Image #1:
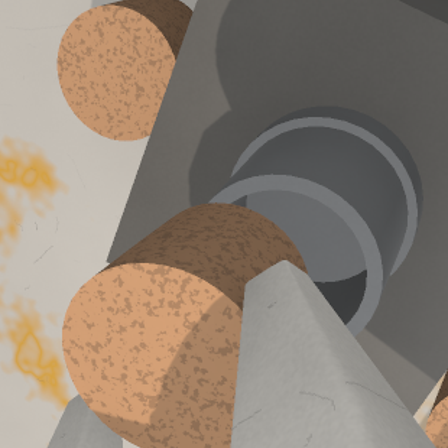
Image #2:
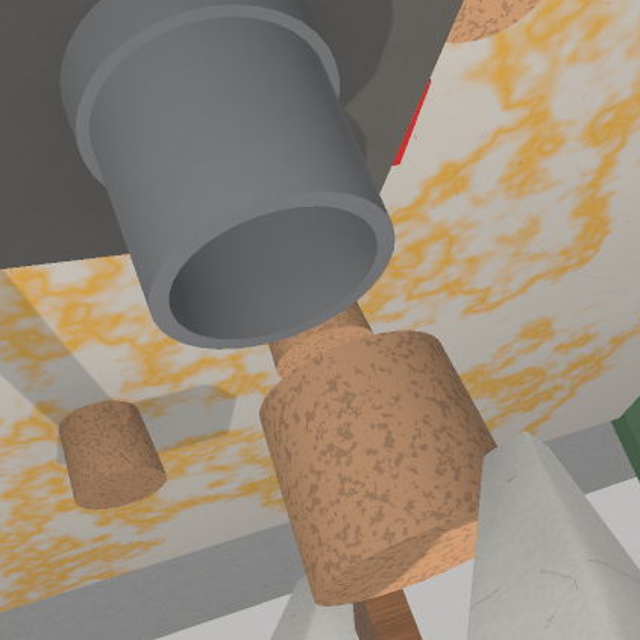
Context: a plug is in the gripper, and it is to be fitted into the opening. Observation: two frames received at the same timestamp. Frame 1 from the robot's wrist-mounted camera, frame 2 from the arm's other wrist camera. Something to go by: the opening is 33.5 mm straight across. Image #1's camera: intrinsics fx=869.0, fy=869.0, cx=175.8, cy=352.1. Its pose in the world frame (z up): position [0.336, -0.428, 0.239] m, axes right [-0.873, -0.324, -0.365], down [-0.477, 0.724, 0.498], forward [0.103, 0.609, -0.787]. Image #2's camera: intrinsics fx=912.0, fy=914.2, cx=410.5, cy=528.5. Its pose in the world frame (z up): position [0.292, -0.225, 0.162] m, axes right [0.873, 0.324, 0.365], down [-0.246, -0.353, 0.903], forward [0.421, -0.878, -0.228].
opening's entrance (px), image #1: (281, 270)
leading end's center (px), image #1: (227, 283)
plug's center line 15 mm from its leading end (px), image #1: (197, 322)
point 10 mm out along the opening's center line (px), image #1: (267, 293)
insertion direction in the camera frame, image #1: [0.36, -0.50, 0.79]
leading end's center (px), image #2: (352, 386)
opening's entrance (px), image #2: (276, 278)
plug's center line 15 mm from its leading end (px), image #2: (388, 471)
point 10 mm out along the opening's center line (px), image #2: (297, 334)
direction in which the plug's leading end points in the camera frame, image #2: [-0.37, -0.90, 0.23]
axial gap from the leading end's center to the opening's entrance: 19 mm
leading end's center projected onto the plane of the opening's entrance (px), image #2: (311, 285)
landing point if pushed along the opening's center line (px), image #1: (257, 241)
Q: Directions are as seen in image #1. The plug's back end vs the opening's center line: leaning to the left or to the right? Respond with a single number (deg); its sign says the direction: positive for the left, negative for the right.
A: 1
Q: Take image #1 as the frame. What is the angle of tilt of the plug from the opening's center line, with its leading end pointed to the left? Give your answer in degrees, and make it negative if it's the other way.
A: -1
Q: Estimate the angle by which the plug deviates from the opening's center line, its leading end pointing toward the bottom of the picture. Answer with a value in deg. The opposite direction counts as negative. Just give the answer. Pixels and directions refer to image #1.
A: 0
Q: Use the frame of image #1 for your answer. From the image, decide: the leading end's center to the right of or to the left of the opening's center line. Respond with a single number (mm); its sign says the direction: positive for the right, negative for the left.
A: -5
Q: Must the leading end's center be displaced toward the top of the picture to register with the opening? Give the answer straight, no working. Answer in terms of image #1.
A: no
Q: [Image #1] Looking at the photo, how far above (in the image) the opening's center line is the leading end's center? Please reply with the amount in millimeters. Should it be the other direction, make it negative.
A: 5
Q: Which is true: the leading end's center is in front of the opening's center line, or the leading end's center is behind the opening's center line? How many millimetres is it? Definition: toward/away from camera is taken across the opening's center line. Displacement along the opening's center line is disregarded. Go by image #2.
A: behind, 6 mm
